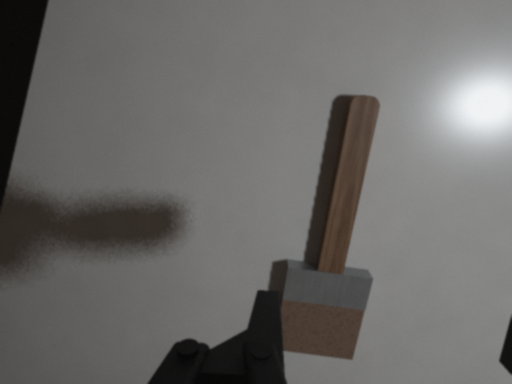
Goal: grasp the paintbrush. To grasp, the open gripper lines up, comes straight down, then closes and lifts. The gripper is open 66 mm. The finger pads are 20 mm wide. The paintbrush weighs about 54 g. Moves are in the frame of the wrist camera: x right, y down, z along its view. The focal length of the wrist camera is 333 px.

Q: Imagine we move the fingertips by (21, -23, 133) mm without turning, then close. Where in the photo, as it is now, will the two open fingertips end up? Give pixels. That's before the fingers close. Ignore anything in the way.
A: (295, 213) and (391, 217)

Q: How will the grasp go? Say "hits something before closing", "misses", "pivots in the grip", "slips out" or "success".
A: success

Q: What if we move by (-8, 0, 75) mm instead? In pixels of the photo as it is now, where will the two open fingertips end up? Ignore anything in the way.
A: (252, 265) and (380, 271)

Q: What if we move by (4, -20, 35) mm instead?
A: (283, 237) and (450, 244)
